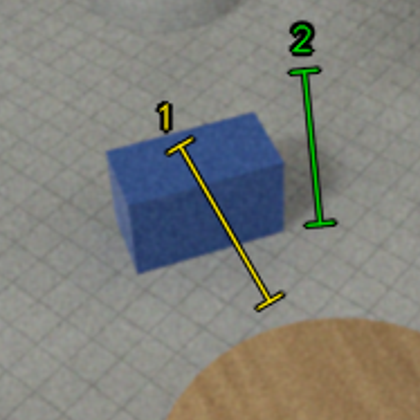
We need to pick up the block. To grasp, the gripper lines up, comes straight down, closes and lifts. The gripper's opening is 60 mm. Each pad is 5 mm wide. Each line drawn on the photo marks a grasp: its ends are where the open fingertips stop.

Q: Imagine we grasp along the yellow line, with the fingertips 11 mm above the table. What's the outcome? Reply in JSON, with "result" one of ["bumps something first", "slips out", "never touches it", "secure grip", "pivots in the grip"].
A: {"result": "secure grip"}
